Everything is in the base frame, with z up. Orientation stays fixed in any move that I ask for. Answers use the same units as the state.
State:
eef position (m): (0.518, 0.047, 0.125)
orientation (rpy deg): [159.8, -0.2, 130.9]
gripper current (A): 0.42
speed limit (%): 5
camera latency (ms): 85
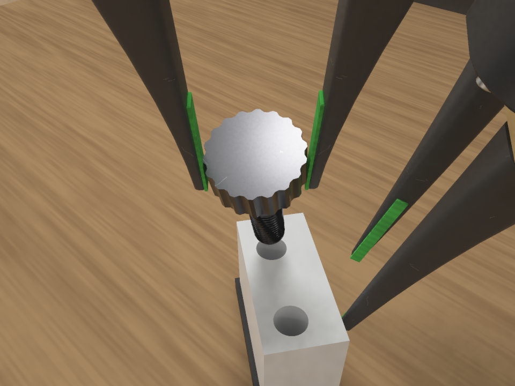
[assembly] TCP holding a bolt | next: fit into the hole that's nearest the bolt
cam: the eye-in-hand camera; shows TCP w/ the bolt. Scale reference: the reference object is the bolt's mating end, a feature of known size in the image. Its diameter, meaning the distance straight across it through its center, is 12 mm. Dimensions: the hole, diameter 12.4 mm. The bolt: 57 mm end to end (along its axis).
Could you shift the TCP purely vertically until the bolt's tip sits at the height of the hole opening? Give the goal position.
(0.518, 0.047, 0.111)
